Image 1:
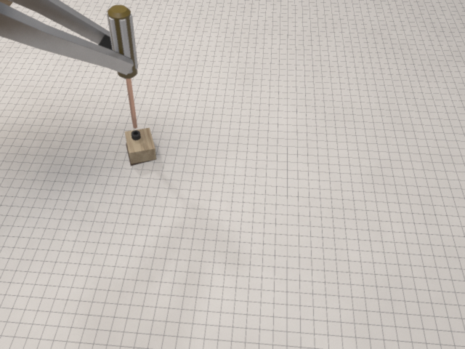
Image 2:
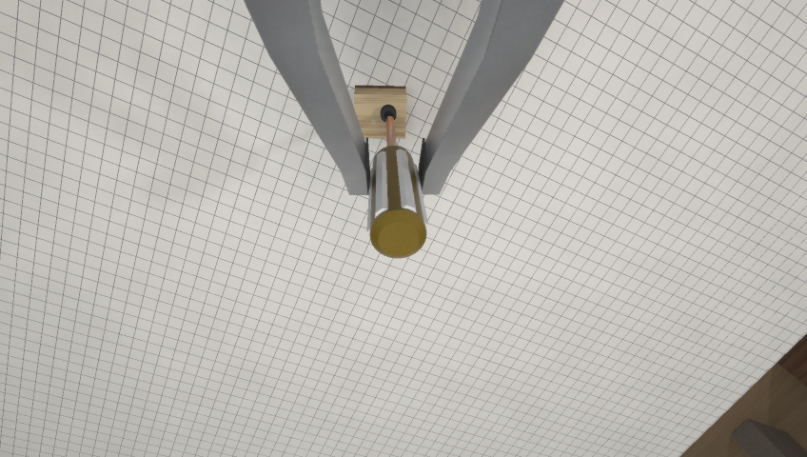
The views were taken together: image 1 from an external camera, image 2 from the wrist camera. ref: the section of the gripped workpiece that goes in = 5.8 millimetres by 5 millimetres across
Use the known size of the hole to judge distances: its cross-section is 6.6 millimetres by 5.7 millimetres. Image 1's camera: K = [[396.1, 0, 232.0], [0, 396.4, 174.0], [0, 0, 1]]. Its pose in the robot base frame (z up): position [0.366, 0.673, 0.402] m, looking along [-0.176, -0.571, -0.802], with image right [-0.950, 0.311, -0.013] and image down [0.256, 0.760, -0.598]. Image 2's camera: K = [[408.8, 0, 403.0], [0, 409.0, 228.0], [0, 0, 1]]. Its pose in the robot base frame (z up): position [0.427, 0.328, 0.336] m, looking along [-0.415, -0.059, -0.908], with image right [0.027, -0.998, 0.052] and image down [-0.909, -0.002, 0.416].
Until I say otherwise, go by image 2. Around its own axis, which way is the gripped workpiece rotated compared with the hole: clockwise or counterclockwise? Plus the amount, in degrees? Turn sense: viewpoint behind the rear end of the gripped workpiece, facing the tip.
Hard to tell from this view: somewhere between 24° clockwise and 5° counterclockwise. A closer look or another angle would help.
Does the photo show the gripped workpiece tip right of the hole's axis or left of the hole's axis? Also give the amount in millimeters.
Right, 0.8 mm
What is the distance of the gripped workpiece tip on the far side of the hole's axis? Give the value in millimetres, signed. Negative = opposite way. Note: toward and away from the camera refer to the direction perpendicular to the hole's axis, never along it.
0.6
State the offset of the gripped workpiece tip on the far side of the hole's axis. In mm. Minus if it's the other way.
0.6
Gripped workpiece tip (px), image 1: (135, 127)
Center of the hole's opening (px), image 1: (135, 133)
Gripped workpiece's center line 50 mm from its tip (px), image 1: (130, 94)
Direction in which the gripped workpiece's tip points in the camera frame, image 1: [-0.09, 0.62, 0.78]
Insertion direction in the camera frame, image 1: [-0.09, 0.62, 0.78]
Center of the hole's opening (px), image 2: (388, 115)
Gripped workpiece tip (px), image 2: (390, 119)
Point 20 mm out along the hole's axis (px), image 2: (389, 123)
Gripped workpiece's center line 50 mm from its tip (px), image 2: (391, 144)
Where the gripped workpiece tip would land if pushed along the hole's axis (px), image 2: (389, 116)
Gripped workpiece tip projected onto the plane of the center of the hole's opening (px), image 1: (135, 132)
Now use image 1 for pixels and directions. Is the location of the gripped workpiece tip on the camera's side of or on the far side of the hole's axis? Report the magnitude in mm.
Far side, 0.9 mm
